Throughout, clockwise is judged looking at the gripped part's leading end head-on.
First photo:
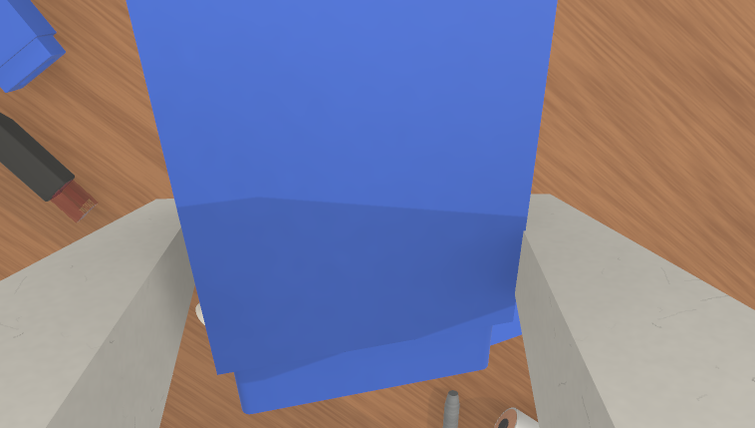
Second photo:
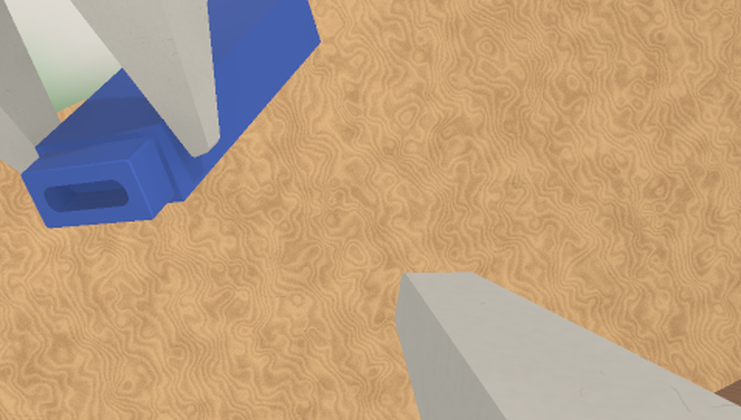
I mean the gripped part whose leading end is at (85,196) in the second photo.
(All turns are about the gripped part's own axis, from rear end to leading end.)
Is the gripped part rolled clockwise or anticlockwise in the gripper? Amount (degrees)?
12° clockwise
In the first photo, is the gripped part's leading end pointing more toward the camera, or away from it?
away
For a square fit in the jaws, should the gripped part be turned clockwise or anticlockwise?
anticlockwise
